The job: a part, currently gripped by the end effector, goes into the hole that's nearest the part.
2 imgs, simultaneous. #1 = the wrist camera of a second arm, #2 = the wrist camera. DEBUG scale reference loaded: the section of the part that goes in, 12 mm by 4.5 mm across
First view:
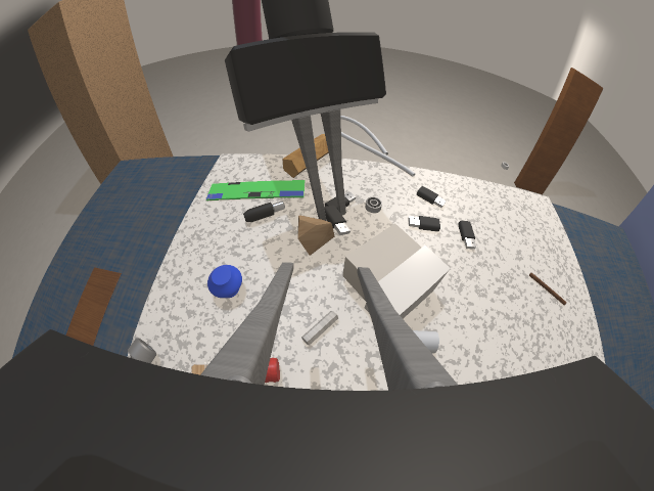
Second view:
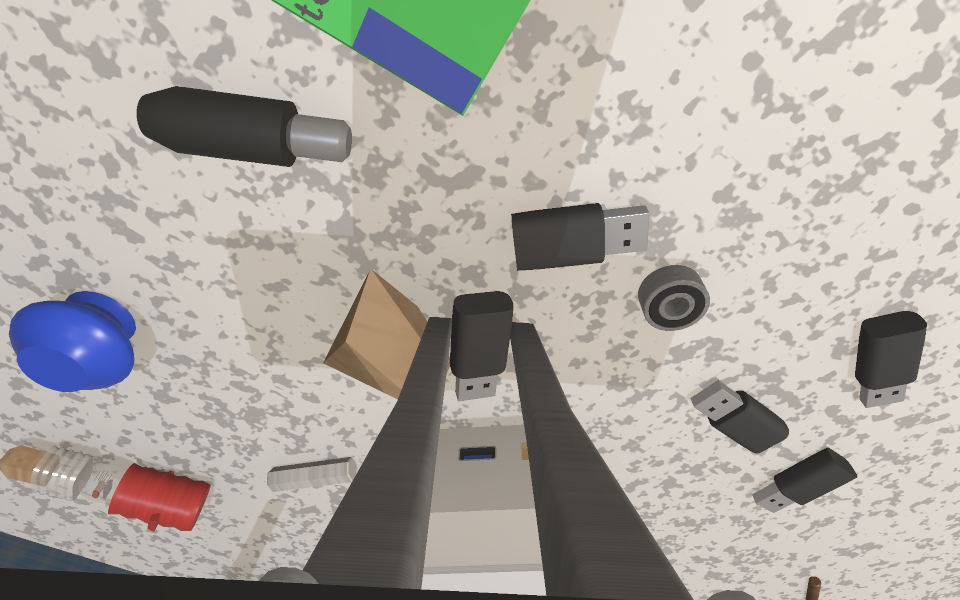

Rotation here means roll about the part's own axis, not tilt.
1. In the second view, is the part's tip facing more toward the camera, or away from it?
away
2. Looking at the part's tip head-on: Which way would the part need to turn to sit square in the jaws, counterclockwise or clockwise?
counterclockwise
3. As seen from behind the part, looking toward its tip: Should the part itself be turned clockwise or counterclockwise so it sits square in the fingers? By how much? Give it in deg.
15° clockwise
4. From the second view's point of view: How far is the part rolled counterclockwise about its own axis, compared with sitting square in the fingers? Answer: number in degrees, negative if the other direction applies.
15
